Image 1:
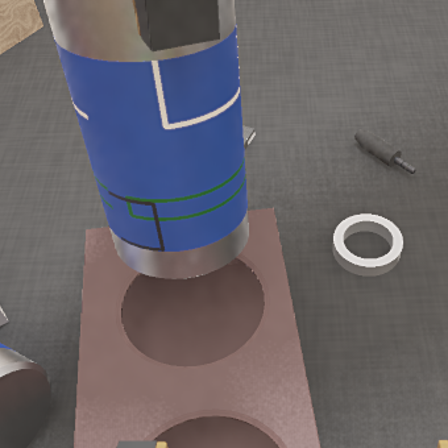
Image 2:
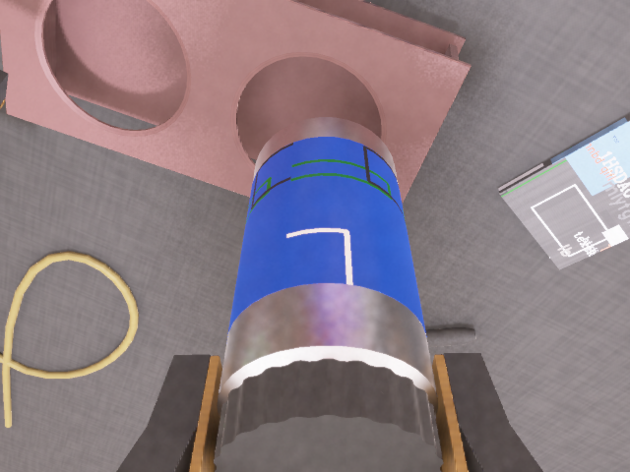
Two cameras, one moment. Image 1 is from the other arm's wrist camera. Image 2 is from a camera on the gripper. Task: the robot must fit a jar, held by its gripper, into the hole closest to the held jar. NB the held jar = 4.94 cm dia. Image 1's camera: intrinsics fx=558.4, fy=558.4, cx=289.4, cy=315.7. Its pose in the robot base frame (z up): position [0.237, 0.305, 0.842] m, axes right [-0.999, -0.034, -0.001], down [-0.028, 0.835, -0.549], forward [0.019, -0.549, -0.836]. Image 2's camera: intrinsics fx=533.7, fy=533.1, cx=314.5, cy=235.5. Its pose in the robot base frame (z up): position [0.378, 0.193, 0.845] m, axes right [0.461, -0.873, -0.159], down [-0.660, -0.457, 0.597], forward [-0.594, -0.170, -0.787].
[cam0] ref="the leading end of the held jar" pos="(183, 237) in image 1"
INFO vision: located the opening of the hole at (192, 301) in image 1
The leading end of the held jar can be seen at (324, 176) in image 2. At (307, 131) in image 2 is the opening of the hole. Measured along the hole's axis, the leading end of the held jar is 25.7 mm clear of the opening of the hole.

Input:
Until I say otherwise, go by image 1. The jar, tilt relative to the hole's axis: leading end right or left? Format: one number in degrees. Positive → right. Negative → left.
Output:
-3
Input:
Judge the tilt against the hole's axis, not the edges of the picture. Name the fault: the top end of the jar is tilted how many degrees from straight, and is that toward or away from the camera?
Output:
9 degrees away from the camera
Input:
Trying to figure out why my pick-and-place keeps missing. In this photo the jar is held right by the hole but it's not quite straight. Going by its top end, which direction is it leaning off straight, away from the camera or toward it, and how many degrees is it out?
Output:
Away from the camera, 9°
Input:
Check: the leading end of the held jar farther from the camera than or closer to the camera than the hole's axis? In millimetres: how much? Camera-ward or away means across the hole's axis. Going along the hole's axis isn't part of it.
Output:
11.3 mm farther
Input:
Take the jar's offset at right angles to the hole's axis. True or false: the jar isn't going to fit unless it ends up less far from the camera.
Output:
True
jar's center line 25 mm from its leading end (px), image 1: (173, 180)
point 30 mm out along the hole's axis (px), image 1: (180, 253)
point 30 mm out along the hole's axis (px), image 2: (292, 169)
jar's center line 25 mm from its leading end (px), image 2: (325, 222)
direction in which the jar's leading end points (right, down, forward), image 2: [0.01, -0.66, 0.75]
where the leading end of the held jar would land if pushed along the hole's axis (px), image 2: (334, 143)
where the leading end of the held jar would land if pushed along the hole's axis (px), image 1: (193, 279)
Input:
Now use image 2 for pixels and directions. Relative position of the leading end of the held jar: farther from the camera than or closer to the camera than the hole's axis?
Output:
farther
